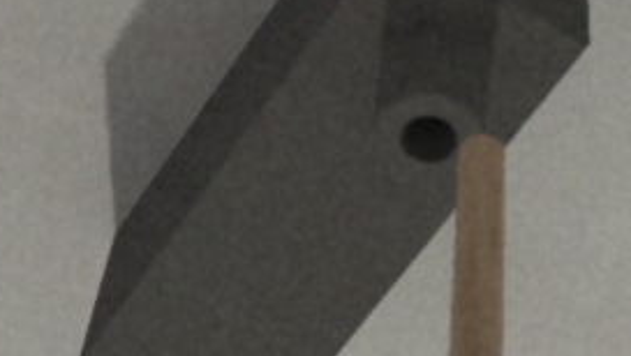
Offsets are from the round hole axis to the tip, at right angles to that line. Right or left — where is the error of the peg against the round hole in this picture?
Right
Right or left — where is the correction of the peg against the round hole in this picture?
Left
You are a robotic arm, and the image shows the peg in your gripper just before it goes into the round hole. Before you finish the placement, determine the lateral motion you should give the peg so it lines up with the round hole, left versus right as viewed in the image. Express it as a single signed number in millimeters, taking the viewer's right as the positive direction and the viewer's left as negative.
-5.3 mm
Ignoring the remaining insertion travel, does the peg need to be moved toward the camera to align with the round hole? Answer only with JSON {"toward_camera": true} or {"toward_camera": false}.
{"toward_camera": false}
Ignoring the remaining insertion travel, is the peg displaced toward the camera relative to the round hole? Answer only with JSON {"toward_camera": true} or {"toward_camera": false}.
{"toward_camera": true}
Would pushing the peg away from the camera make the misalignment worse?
No
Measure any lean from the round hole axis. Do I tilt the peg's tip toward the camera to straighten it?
Yes.
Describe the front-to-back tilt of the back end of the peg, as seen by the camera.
Leaning toward the camera
